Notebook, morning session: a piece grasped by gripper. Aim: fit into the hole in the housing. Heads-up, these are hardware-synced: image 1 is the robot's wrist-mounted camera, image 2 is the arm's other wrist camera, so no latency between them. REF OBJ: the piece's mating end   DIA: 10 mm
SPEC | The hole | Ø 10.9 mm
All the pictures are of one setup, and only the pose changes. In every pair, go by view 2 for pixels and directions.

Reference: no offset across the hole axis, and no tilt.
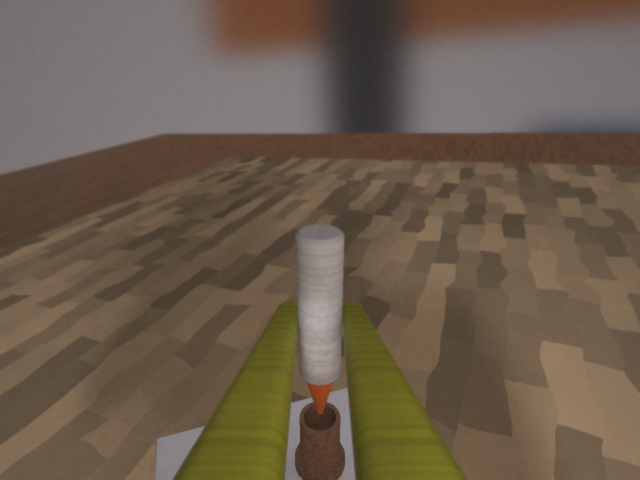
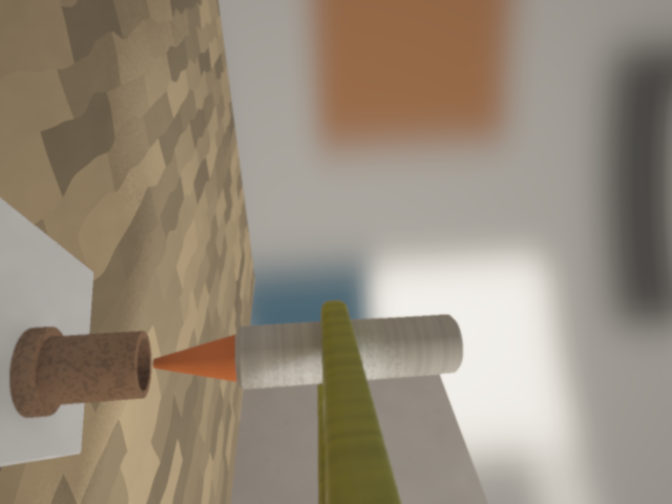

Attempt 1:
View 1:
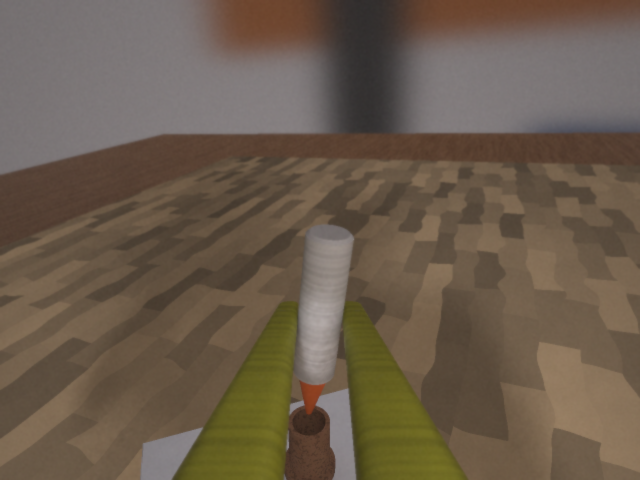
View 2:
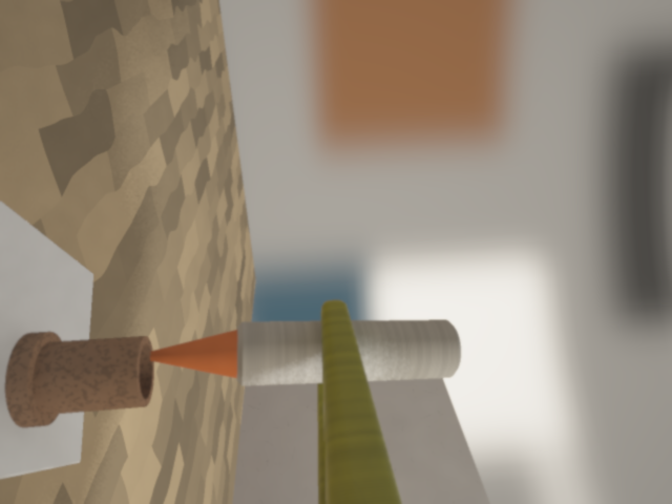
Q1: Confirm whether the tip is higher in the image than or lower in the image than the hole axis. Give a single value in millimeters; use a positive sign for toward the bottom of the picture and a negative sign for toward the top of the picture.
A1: -3
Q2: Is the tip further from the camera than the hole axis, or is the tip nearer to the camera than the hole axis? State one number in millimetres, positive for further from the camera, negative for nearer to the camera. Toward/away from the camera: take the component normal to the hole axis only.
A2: 1
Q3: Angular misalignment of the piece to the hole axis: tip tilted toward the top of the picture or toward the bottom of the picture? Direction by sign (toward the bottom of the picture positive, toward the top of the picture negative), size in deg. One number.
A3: -2.4

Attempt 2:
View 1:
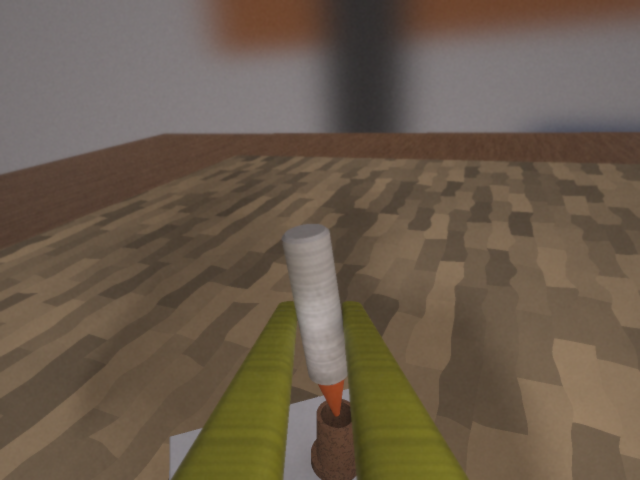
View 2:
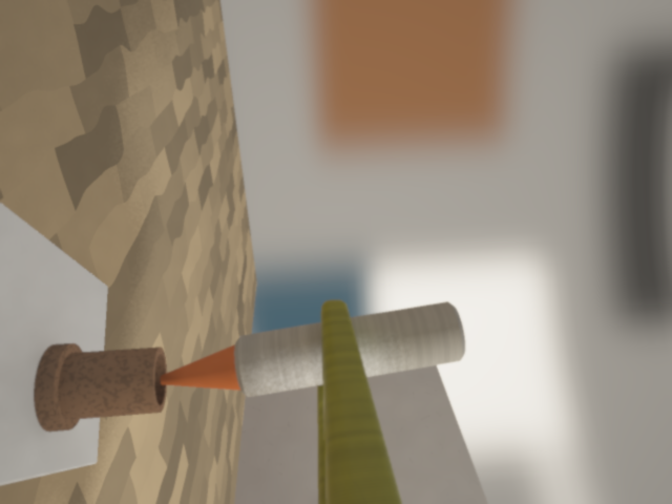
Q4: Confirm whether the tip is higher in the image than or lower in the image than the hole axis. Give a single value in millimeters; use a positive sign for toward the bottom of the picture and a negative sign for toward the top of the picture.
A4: 0
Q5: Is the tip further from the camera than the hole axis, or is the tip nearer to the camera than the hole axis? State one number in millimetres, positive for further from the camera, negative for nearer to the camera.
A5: 0
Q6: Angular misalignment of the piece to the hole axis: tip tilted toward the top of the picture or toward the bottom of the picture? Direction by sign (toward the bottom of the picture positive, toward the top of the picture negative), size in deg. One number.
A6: 5.3

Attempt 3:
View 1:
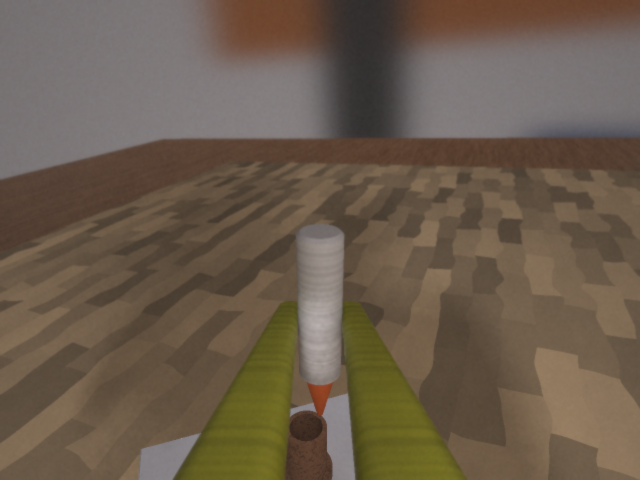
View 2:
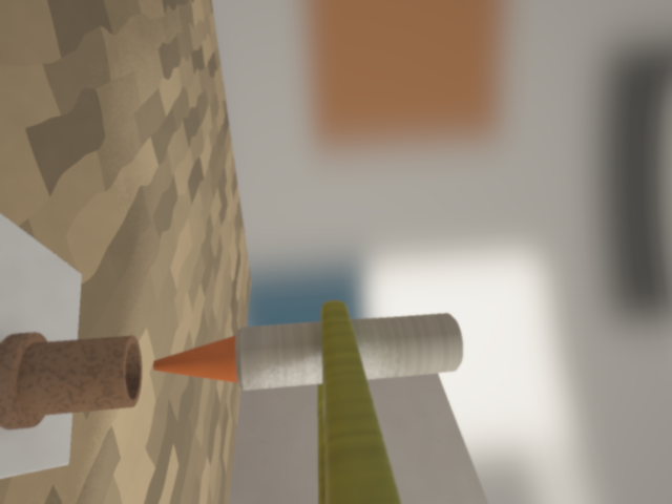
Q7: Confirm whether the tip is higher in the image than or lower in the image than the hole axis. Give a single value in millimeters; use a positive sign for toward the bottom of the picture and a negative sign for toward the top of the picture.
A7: -1
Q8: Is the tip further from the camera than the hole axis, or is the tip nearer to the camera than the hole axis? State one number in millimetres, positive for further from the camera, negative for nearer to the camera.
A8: 5
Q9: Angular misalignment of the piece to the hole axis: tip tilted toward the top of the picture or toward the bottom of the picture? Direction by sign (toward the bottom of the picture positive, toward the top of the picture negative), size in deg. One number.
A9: 0.0

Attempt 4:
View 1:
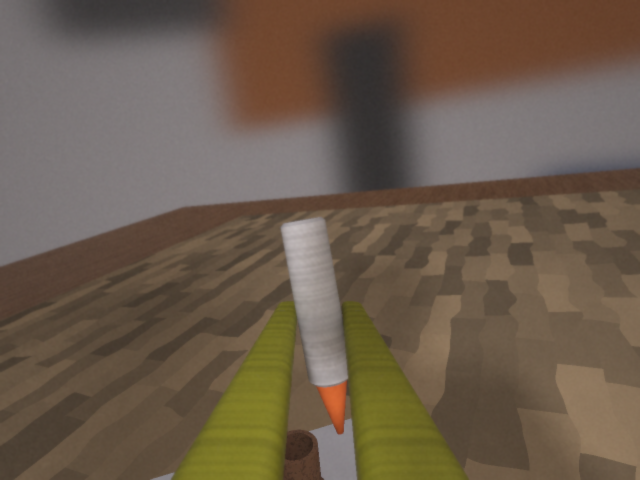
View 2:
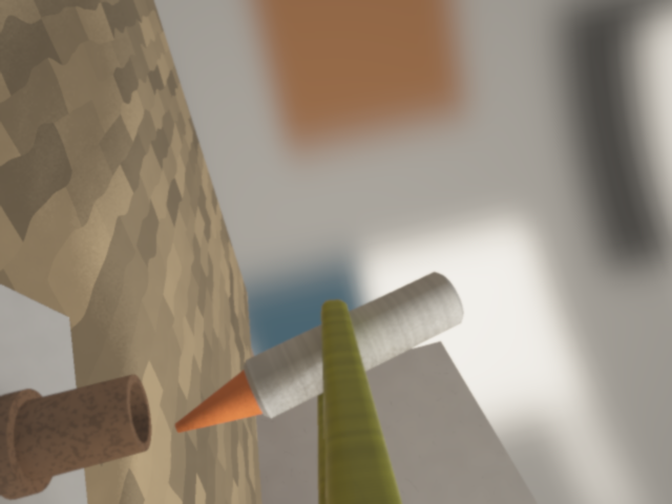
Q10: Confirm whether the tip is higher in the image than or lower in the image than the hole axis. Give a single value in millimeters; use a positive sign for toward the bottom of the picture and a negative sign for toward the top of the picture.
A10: 5
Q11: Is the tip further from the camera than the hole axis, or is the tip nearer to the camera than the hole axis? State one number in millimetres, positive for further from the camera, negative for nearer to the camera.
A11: 13
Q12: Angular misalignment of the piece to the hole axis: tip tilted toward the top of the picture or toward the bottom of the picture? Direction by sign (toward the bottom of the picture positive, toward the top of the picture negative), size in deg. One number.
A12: 11.2
